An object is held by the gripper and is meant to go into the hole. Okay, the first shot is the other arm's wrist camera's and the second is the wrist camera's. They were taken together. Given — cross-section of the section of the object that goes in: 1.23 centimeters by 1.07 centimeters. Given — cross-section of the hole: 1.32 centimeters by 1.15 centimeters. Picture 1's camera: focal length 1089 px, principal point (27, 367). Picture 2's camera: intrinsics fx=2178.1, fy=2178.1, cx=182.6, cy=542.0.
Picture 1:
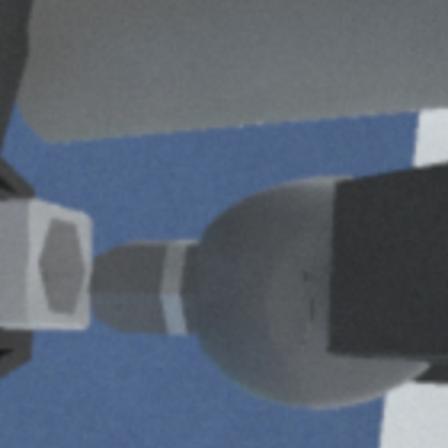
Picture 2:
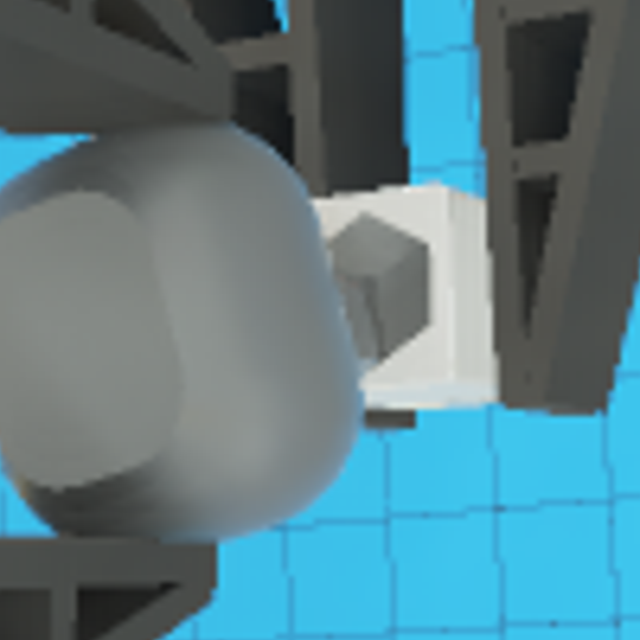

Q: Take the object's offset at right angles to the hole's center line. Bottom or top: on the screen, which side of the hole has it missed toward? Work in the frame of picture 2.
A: bottom
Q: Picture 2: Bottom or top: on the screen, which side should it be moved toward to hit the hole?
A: top
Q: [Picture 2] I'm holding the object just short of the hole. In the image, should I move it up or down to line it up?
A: up
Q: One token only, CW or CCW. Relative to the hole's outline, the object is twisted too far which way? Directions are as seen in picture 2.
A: CCW
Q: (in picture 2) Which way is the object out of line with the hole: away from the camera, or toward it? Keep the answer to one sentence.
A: It is out of line away from the camera.
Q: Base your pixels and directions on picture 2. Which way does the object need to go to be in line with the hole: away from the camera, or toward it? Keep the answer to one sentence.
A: It needs to go toward the camera.
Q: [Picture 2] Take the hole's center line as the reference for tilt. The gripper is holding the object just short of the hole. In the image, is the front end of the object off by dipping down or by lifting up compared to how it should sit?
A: up
